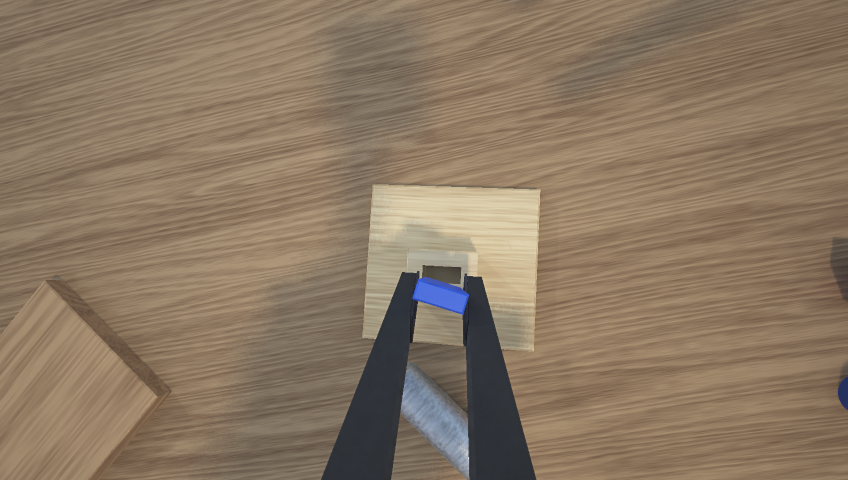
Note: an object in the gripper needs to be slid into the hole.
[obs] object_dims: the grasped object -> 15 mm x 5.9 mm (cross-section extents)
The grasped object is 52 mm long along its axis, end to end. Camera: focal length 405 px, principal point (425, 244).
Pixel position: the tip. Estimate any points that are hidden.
(441, 289)

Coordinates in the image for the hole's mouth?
(441, 274)

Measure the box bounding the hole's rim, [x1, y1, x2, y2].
[421, 265, 461, 284]

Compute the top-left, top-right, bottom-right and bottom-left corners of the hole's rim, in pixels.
(422, 265), (461, 267), (460, 284), (421, 281)

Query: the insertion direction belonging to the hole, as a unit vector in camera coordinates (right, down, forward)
[0.12, 0.07, 0.99]

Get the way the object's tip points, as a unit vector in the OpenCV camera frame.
[0.04, 0.07, 1.00]

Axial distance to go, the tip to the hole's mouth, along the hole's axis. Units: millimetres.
Unclear when looking along the axis: probably 0 to 13 mm. A look from the side would help.

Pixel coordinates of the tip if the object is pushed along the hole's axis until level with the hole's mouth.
(441, 289)

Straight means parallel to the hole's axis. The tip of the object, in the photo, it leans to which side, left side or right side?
left

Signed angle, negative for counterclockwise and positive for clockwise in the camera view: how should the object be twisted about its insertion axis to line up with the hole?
-13.7°

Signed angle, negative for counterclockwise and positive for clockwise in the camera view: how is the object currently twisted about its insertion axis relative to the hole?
13.7°

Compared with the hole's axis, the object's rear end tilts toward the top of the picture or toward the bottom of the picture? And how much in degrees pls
Down, 0.5 degrees

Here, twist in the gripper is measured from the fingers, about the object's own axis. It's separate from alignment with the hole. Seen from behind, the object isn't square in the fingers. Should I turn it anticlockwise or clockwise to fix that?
anticlockwise

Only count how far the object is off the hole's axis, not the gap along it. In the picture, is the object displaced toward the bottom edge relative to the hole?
Yes

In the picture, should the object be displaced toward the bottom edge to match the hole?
No

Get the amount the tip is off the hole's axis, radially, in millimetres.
6 mm
